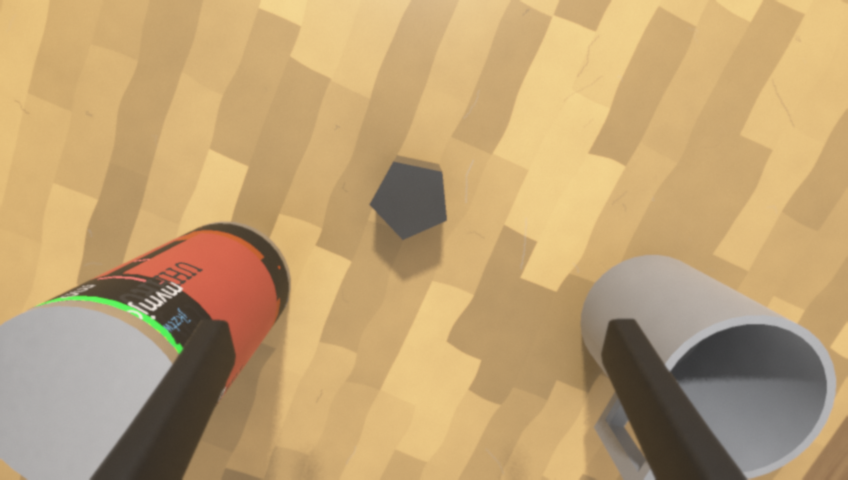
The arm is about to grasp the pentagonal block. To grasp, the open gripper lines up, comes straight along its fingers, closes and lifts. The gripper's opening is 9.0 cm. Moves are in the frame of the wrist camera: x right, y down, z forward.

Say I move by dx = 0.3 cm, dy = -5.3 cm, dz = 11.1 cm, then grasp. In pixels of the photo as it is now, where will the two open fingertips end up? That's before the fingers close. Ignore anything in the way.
[332, 177] and [524, 177]

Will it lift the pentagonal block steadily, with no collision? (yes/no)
yes
